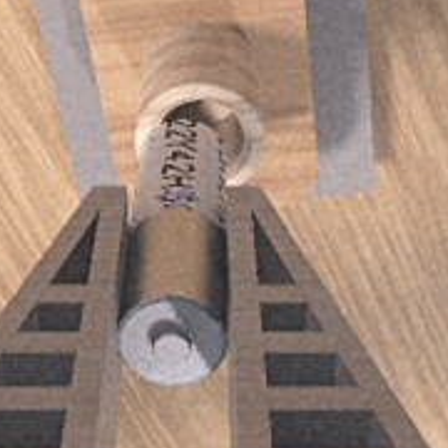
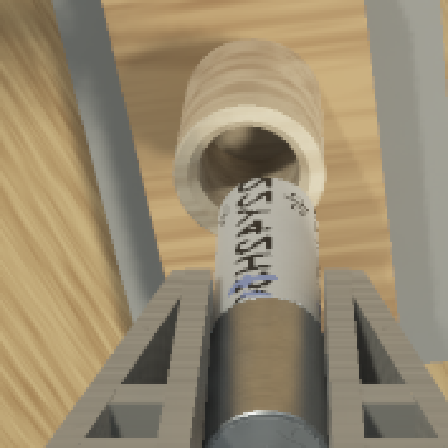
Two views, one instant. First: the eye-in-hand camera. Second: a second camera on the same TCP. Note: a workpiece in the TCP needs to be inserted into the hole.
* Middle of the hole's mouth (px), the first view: (200, 143)
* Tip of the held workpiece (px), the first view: (182, 156)
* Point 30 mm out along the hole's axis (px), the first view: (200, 242)
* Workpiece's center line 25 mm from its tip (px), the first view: (178, 236)
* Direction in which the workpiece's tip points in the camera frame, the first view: [0.02, -0.51, 0.86]
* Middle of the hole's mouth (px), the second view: (248, 177)
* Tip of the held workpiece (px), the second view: (267, 219)
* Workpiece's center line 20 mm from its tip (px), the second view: (267, 301)
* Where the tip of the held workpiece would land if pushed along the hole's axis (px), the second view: (268, 191)
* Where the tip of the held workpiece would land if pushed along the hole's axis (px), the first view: (183, 131)

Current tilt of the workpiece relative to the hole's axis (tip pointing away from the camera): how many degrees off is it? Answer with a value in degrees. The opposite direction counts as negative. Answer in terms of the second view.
-2

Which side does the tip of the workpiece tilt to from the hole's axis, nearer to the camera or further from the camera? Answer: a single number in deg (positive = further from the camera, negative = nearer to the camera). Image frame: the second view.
-2

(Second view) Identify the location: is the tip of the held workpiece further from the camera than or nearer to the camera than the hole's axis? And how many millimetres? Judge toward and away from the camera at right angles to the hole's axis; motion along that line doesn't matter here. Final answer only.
2 mm further

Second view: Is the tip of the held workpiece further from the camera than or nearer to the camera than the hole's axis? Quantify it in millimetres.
2 mm further

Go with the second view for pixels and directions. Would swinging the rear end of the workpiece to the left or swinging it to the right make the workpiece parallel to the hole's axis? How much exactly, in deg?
1° left

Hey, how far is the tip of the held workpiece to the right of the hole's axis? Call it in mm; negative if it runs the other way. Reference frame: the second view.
3

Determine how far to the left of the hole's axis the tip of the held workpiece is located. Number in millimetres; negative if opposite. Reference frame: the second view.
-3
